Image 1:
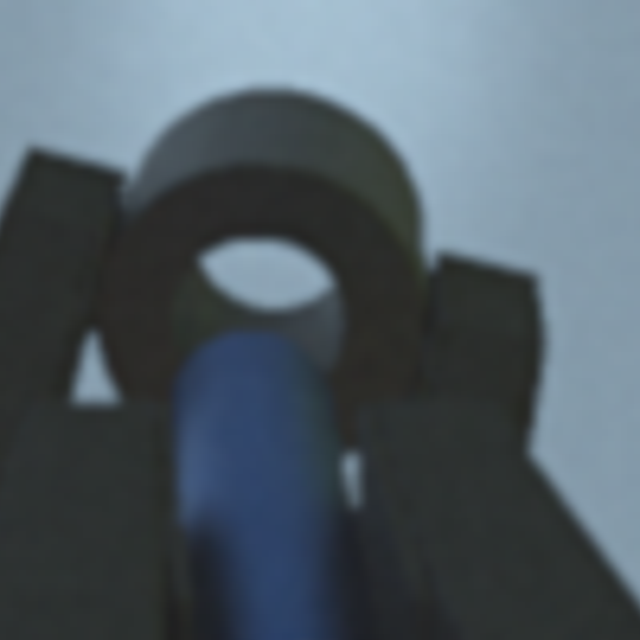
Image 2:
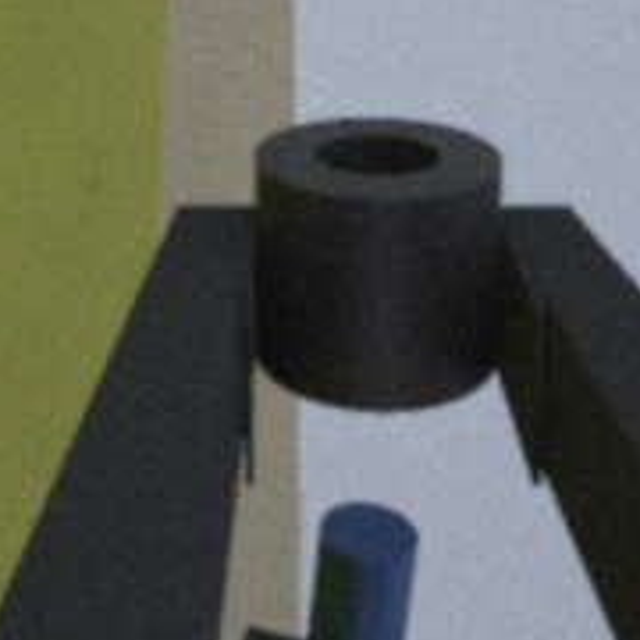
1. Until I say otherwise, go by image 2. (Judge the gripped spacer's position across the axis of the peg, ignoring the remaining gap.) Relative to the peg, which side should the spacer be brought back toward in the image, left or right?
Right

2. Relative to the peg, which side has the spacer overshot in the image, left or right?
Left

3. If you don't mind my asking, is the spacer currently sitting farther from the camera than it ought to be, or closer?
closer

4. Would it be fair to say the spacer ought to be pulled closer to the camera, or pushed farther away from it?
pushed

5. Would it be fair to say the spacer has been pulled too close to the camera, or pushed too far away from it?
pulled

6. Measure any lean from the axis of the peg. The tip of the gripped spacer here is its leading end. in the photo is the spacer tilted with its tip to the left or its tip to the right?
right

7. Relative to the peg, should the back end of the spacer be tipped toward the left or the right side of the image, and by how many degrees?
Toward the right side, 5.7 degrees
